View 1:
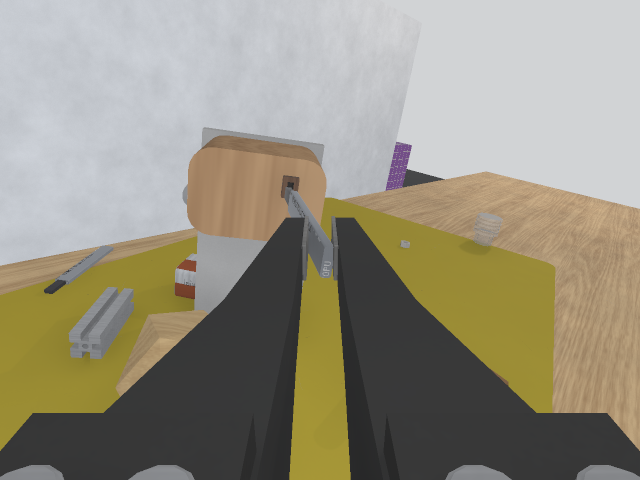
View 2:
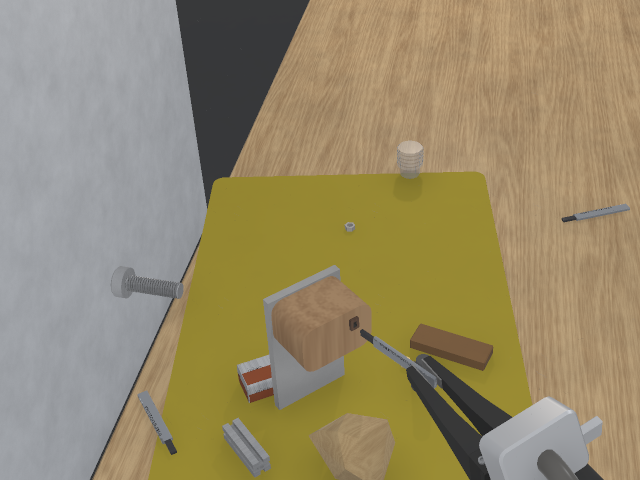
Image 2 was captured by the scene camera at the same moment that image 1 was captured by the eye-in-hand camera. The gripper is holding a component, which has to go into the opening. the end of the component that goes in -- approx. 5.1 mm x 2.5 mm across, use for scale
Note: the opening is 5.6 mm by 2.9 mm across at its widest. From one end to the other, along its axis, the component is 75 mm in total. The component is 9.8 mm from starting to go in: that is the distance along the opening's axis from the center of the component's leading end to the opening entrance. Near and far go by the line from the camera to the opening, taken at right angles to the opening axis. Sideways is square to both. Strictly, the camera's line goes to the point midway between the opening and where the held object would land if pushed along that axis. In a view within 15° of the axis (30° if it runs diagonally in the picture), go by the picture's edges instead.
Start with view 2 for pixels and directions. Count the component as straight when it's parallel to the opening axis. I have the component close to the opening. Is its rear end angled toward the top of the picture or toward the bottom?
Top
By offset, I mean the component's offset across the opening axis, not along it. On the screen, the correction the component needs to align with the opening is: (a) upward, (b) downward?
(a) upward
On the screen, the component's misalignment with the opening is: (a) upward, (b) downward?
(b) downward
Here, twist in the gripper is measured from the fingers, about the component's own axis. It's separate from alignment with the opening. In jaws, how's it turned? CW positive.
+9°
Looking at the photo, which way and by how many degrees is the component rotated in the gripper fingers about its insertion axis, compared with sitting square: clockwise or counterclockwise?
clockwise, 9°
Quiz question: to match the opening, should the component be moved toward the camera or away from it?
Away from it
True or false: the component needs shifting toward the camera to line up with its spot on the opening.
False
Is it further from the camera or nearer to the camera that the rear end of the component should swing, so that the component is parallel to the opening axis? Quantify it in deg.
nearer, 2°
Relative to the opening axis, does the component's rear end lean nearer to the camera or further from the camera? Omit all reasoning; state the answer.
further
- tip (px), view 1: [287, 192]
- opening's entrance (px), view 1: [290, 188]
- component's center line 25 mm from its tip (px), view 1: [297, 209]
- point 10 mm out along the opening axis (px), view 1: [290, 193]
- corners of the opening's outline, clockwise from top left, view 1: [287, 181], [294, 182], [292, 194], [286, 193]
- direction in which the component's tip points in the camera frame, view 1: [-0.22, -0.36, 0.91]
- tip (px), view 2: [361, 332]
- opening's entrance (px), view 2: [355, 324]
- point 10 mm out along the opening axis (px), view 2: [363, 331]
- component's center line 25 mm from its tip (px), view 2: [384, 348]
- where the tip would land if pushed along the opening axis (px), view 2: [353, 325]
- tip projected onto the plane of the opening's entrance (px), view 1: [287, 187]
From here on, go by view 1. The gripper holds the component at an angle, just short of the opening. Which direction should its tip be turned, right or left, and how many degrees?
Right, 7 degrees
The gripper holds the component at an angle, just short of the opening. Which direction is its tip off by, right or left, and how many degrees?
Left, 7 degrees
